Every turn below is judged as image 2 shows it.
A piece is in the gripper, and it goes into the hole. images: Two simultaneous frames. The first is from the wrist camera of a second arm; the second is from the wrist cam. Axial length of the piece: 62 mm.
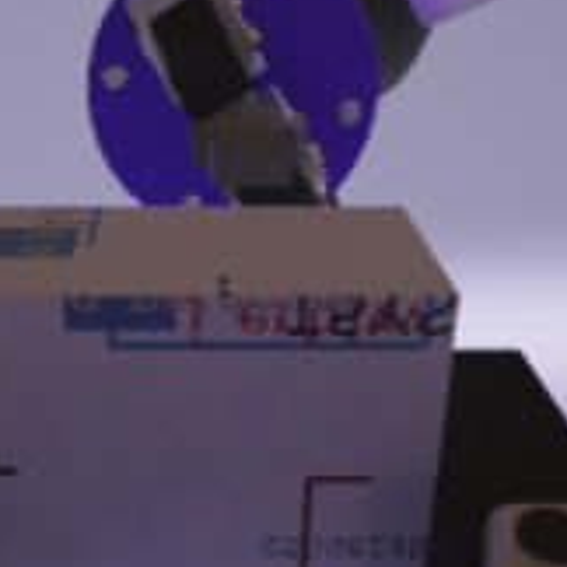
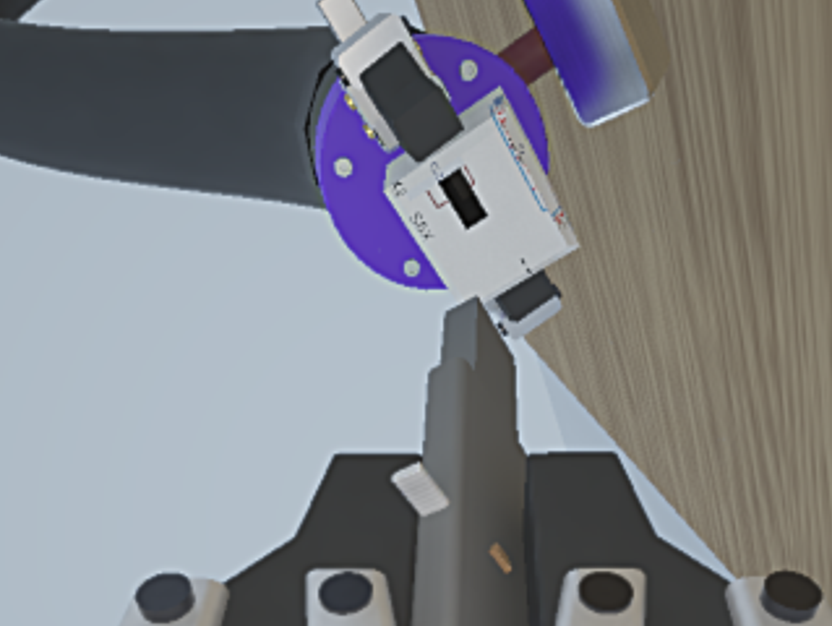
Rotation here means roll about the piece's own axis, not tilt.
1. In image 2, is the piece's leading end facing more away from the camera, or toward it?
away
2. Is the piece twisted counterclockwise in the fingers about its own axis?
yes
